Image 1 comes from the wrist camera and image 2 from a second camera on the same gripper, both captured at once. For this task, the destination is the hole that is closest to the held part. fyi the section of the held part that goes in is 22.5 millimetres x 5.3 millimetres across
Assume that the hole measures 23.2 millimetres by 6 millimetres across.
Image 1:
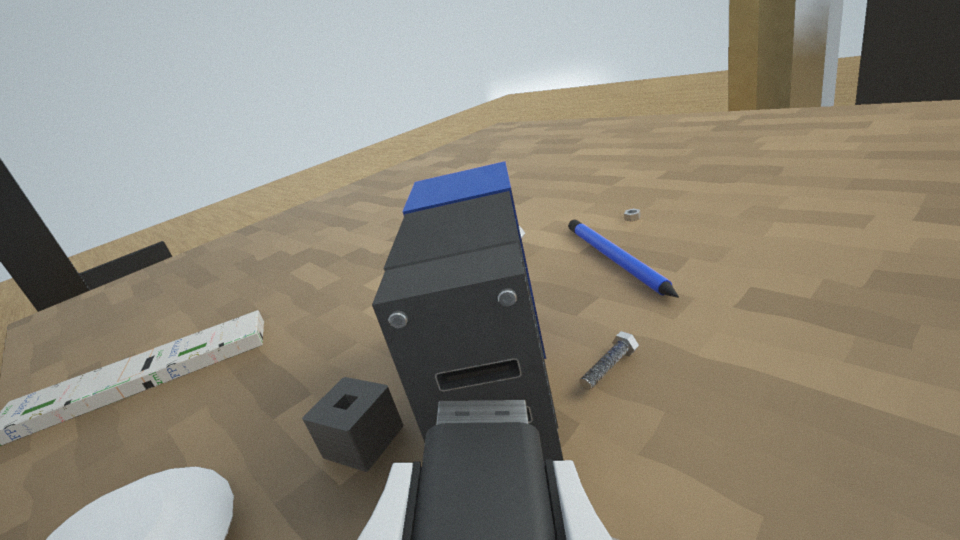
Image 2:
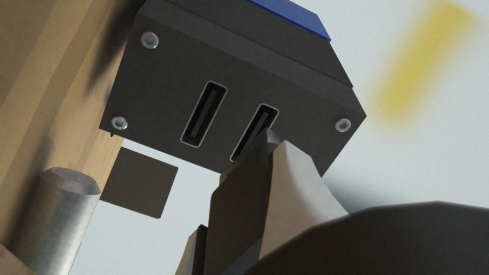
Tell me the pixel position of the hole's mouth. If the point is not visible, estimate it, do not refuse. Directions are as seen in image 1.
(478, 375)
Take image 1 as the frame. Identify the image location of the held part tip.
(482, 407)
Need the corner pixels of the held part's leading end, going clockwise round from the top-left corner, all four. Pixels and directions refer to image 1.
(438, 400), (525, 399), (525, 414), (439, 416)
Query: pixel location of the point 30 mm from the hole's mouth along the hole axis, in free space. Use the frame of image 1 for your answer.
(478, 460)
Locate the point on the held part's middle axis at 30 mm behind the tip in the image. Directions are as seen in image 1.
(483, 510)
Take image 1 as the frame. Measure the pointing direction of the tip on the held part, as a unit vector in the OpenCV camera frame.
[-0.01, -0.45, 0.89]
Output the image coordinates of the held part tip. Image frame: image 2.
(248, 156)
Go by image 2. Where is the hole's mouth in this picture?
(253, 136)
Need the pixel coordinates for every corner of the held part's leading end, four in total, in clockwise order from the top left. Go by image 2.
(266, 126), (280, 135), (232, 184), (218, 176)
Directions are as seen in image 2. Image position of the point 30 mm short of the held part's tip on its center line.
(250, 231)
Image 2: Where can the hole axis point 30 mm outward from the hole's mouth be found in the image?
(256, 198)
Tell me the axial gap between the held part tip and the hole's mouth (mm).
11.5 mm
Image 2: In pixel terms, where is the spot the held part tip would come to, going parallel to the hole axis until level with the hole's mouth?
(248, 135)
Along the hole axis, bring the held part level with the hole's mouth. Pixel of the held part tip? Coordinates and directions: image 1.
(481, 379)
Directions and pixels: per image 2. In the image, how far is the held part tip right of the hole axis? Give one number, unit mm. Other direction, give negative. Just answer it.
-1.8
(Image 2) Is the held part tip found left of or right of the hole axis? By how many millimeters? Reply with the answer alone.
Left, 1.8 mm
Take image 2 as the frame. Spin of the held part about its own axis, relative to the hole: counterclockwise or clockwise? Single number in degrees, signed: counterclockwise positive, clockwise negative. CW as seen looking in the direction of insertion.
-12
